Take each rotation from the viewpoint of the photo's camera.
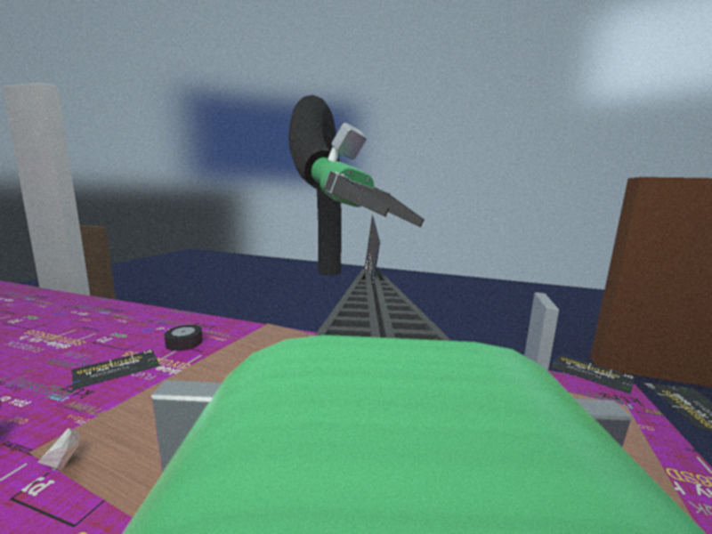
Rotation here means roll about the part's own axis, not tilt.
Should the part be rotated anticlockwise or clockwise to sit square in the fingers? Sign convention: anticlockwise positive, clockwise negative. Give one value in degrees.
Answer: 5
